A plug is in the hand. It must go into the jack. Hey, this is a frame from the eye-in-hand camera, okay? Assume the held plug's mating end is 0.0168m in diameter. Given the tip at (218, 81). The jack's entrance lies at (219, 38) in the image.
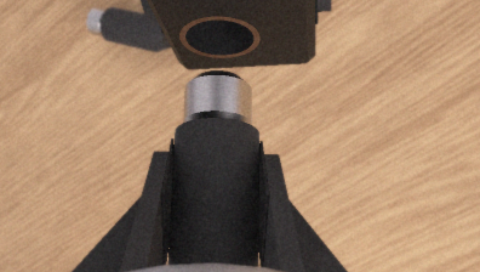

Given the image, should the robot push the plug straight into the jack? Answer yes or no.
Yes. It's lined up and straight, so guide it straight in.
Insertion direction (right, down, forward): [0.01, -0.95, 0.30]
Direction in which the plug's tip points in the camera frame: [0.01, -0.95, 0.30]
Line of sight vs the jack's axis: 60°
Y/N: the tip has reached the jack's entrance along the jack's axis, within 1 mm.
No
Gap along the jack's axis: 12 mm
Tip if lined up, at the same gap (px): (218, 80)
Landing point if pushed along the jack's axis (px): (219, 38)
